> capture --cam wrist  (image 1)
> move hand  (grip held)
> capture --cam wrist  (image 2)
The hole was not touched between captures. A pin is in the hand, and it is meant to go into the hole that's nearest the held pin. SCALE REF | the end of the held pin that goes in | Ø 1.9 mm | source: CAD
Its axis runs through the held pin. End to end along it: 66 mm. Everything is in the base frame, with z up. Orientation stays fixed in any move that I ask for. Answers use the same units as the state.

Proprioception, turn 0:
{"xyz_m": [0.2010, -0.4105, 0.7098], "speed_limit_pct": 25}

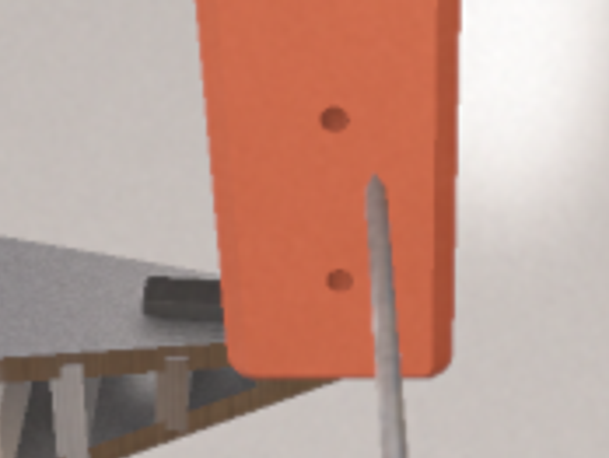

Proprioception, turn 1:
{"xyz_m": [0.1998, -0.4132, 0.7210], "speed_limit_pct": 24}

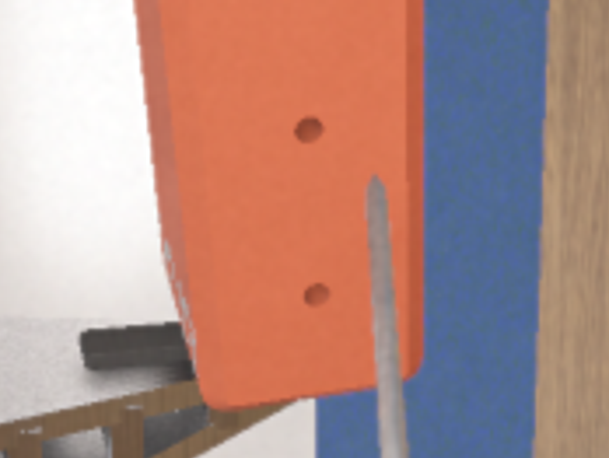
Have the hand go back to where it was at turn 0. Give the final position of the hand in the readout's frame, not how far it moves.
[0.2010, -0.4105, 0.7098]

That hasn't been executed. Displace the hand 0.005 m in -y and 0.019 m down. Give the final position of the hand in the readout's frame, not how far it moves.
[0.1998, -0.4182, 0.7020]
